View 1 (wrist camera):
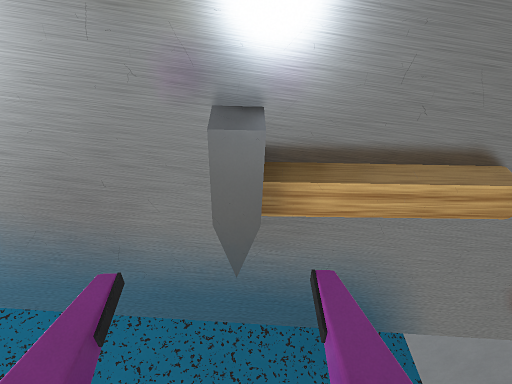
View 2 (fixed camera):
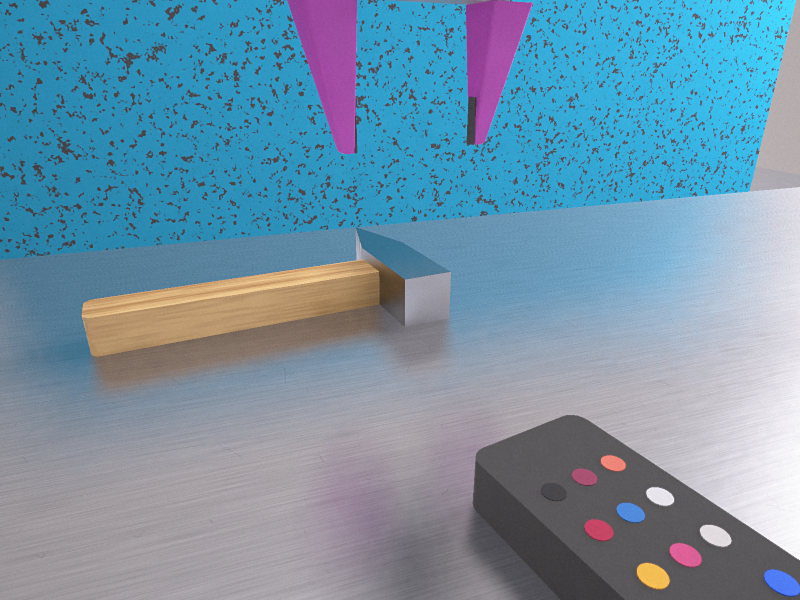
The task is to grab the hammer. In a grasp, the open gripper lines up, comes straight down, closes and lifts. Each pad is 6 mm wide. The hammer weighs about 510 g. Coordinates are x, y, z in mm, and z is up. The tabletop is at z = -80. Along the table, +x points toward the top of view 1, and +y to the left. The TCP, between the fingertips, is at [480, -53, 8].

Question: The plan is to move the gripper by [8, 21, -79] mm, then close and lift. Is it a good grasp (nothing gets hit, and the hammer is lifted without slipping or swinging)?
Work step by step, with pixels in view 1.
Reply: Open fingertips: [123, 148] and [251, 146]
Their height above the table: 9 mm
Way in: a finger hits the hammer at [252, 170].
Answer: No.
